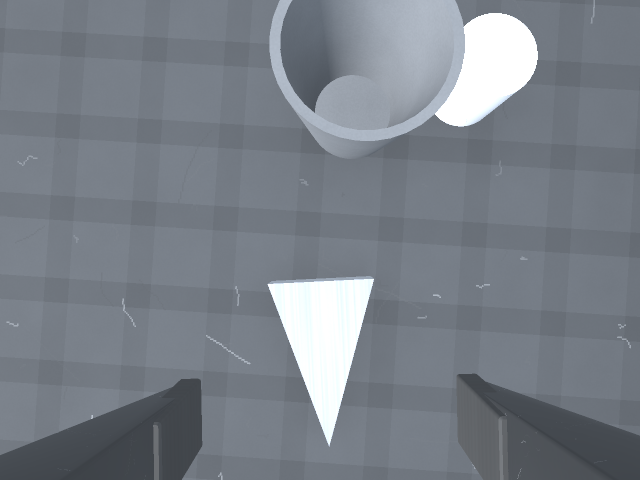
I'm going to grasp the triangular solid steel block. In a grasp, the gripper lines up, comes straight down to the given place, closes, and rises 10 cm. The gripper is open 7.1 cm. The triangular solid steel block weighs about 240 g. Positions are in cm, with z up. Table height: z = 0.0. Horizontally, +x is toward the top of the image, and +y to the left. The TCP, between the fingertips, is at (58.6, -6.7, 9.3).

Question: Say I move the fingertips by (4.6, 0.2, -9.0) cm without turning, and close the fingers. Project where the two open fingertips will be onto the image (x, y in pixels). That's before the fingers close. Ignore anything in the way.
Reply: (250, 246) and (394, 243)

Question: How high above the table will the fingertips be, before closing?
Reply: 0.3 cm

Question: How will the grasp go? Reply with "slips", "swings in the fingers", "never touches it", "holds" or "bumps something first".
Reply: never touches it

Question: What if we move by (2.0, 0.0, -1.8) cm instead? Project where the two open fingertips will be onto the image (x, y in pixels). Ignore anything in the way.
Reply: (218, 327) and (438, 323)

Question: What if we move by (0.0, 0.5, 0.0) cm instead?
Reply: (185, 412) and (440, 408)
